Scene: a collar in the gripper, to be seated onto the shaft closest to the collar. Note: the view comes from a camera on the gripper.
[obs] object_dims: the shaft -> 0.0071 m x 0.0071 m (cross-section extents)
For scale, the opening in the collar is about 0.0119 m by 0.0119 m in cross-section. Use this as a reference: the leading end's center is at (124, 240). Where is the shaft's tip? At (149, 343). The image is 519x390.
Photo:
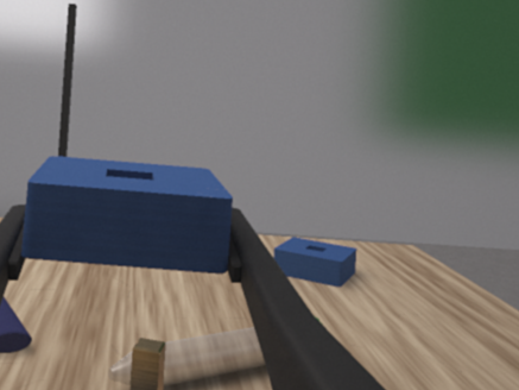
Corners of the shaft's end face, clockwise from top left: (140, 337), (163, 341), (158, 350), (134, 346)
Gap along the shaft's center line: 27 mm
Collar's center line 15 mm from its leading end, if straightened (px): (128, 180)
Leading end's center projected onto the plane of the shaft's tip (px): (117, 348)
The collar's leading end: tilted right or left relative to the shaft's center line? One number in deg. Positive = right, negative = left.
-1
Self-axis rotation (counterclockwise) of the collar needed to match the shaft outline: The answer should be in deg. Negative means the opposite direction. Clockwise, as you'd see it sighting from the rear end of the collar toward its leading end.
-16
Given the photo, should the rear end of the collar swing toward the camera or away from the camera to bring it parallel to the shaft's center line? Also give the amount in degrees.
0°
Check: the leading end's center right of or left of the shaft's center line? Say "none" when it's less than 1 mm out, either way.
Left
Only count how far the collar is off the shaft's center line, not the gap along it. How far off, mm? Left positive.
8 mm
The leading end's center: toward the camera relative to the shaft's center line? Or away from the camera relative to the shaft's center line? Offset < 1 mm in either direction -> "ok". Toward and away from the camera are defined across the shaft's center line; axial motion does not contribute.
Toward
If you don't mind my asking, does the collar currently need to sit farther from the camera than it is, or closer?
farther
